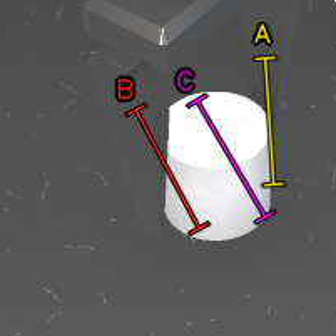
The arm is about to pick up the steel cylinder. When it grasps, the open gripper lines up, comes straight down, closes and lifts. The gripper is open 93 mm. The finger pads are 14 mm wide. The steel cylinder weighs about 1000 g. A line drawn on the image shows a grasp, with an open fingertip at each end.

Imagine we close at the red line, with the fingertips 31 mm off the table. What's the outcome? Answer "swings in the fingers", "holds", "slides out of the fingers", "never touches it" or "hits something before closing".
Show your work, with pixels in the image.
Open fingertips: (135, 110) and (199, 228)
Way in: clear.
The fingers overlap it by 21 mm from their tips.
They meet a corner or a slope.
That's too steep for friction to hold.
Answer: slides out of the fingers
